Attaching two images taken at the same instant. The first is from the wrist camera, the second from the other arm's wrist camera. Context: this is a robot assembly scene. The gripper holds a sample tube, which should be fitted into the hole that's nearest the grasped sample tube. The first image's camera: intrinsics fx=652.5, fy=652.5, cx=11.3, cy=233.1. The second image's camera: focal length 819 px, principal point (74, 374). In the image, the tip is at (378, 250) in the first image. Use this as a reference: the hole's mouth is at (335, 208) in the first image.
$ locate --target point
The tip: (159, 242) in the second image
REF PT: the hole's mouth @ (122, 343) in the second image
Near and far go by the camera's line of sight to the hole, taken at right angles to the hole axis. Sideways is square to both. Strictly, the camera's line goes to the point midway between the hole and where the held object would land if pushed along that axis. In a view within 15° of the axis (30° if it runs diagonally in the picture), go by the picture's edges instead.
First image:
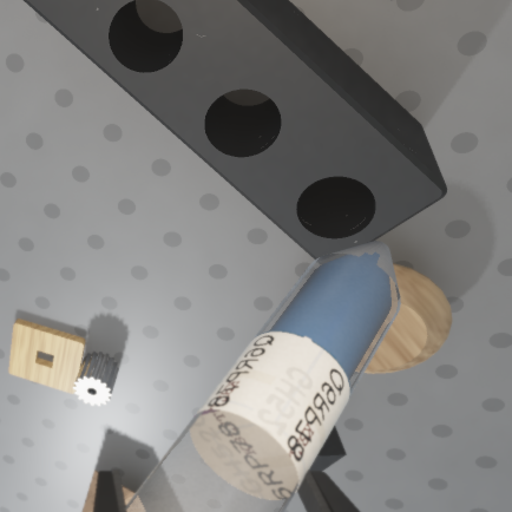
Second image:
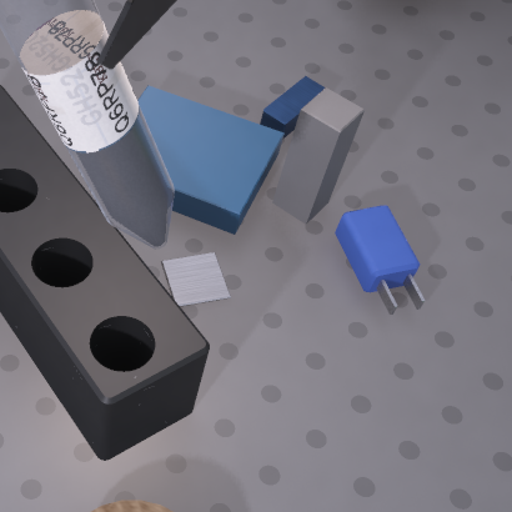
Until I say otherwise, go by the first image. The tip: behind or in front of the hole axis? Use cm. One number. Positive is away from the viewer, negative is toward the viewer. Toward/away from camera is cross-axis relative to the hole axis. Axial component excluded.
-1.08
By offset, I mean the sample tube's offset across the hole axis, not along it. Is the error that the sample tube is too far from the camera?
No
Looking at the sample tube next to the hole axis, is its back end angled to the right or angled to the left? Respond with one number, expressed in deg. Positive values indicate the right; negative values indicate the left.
-23
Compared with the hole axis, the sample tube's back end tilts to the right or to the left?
Left
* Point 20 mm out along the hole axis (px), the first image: (338, 239)
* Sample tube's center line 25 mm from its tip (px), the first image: (343, 302)
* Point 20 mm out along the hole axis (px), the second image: (125, 312)
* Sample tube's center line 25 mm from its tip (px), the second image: (133, 189)
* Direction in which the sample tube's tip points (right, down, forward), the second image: [0.38, 0.50, 0.78]
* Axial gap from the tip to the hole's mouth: 4.46 cm
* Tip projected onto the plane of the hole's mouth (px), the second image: (148, 319)
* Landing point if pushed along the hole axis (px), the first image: (363, 175)
